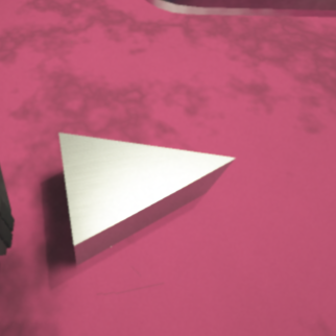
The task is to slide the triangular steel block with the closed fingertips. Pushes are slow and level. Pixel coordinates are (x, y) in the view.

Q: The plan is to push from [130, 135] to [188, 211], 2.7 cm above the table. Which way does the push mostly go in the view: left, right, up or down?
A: down

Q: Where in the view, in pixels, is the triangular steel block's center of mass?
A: [119, 192]

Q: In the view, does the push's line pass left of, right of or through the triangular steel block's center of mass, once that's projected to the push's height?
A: Right of it

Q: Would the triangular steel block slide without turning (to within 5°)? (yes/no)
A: no
